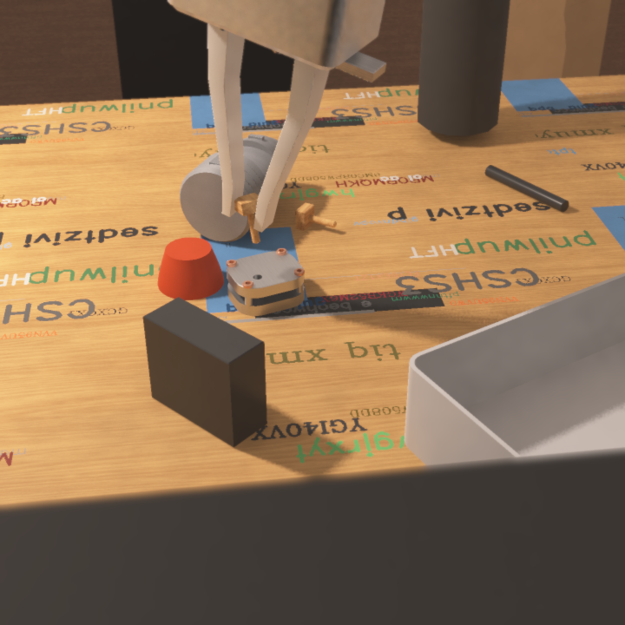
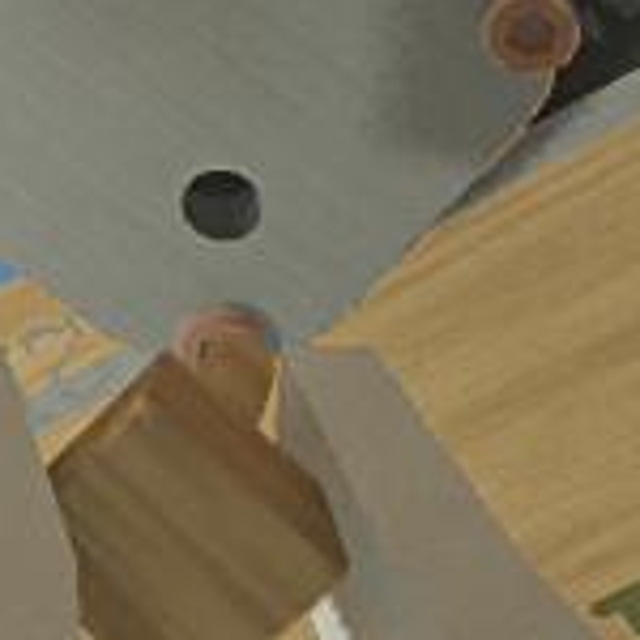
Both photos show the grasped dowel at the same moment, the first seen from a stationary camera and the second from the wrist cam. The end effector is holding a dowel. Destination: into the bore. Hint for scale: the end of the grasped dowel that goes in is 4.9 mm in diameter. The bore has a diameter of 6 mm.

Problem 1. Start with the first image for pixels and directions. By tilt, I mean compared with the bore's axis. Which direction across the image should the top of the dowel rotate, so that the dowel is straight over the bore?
Right
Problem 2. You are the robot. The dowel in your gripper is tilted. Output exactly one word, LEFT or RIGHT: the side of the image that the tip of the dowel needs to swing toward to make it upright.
LEFT
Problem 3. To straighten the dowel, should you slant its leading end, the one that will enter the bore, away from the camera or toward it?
away
